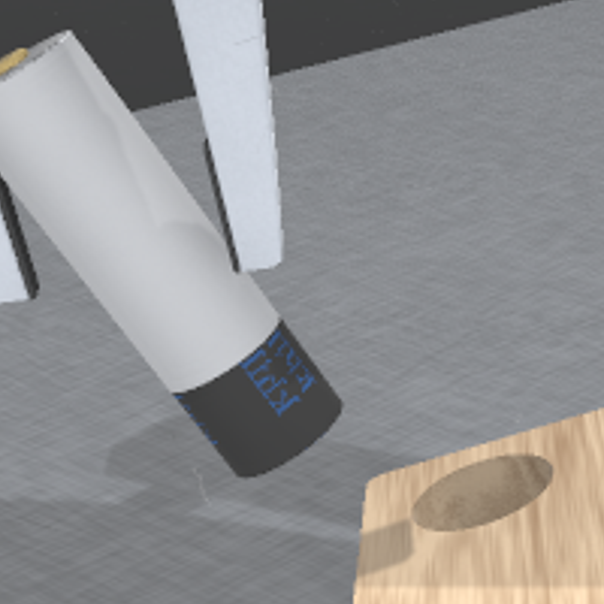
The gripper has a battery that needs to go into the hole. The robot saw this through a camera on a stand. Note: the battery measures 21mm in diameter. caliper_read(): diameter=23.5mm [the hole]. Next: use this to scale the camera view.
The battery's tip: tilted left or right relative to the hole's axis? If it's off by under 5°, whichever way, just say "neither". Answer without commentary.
right
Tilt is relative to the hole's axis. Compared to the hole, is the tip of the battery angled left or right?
Right.
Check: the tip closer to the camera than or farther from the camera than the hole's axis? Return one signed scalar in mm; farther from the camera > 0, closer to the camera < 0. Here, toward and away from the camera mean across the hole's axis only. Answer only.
+25
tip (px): (290, 439)
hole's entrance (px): (482, 491)
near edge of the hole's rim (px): (497, 520)
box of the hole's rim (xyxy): [412, 454, 553, 531]
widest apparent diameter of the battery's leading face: 128 px
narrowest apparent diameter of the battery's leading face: 38 px
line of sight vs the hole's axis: 66°
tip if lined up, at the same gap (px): (461, 437)
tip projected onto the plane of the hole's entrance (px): (312, 490)
